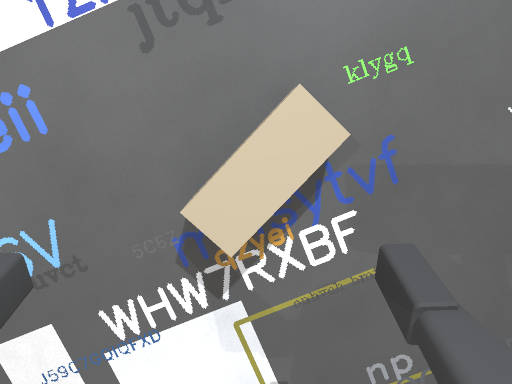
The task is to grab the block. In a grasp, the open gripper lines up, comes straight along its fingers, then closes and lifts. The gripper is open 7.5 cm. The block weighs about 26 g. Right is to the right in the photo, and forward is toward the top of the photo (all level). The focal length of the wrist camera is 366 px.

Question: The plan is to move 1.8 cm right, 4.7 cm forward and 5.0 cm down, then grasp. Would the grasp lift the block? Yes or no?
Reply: No

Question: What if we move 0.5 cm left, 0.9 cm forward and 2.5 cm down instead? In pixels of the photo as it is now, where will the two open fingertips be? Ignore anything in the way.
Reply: [60, 205] and [328, 199]

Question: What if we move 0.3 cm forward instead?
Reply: [28, 256] and [377, 248]

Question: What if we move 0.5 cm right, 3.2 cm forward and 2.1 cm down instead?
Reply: [84, 118] and [376, 114]
